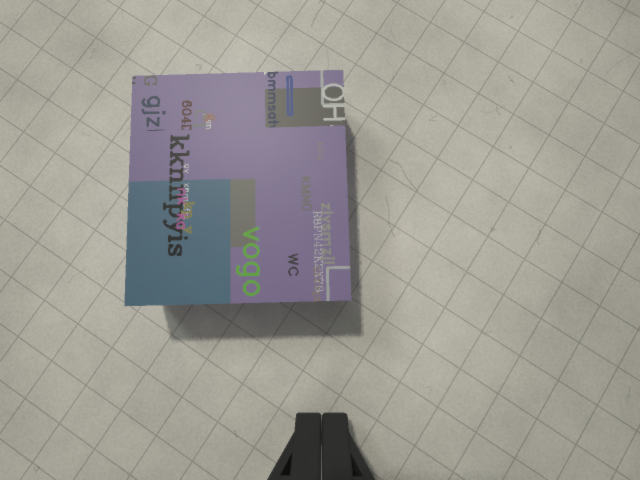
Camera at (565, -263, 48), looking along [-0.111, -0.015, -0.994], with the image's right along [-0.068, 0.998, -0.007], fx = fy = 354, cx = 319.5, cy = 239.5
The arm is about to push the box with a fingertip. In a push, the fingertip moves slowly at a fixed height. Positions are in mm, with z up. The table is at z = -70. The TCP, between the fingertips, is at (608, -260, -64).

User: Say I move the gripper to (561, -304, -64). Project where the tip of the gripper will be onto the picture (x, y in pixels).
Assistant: (194, 258)

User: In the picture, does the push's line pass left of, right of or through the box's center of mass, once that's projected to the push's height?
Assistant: Left of it

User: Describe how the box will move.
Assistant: It slides, and turns clockwise by about 20° (seen from above).
